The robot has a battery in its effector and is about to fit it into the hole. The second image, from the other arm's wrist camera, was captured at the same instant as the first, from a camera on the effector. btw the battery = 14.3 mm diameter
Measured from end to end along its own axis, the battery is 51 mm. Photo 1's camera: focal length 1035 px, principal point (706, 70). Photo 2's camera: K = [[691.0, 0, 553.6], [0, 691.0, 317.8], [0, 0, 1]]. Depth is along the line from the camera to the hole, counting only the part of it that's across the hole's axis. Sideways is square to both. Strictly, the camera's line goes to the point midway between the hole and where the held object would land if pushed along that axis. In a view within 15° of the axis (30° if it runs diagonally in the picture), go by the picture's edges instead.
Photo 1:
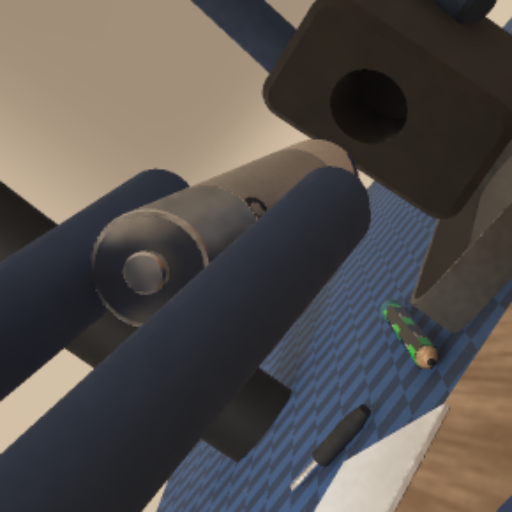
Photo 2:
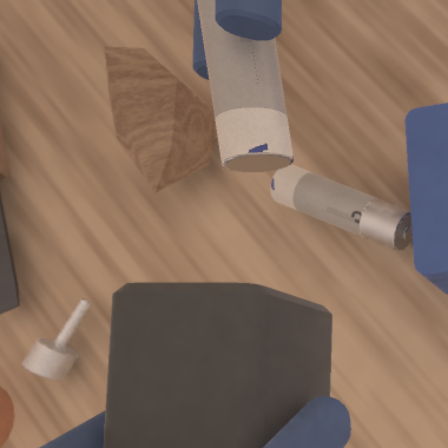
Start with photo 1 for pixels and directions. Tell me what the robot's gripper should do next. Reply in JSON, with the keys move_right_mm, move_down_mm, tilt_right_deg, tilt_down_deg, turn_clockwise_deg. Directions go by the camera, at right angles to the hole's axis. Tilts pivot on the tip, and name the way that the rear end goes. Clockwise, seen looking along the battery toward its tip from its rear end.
{"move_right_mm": -1.6, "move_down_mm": -3.8, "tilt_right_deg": -2, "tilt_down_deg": 10, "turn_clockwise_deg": 0}
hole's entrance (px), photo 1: (368, 106)
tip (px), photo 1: (317, 181)
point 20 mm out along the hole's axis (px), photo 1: (326, 142)
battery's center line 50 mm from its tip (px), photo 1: (149, 270)
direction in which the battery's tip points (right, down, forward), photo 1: [0.01, -0.10, 1.00]
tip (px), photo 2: (258, 164)
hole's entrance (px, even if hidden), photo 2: (235, 294)
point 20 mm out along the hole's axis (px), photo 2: (239, 199)
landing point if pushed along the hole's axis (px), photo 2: (253, 296)
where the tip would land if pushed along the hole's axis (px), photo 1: (378, 126)
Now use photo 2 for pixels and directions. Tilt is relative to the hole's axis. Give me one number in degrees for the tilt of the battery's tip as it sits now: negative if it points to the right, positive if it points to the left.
-10.0°
